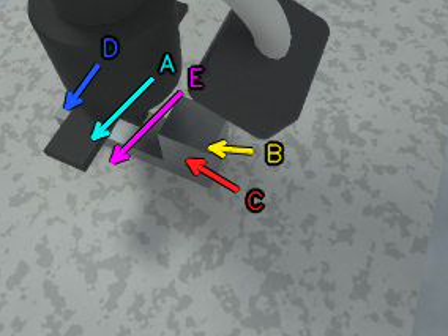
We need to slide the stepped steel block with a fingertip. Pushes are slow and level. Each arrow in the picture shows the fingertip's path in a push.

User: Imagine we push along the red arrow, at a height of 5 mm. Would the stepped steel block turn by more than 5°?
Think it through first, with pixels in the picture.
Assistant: The push goes from (236, 189) to (189, 161).
In the picture, it goes mostly left.
The center of mass is at (159, 135). Projected to the push's height, it's at (161, 144).
The push's line passes through the center of mass.
Pushing left, through the center of mass, slides it with almost no turn.
Answer: No
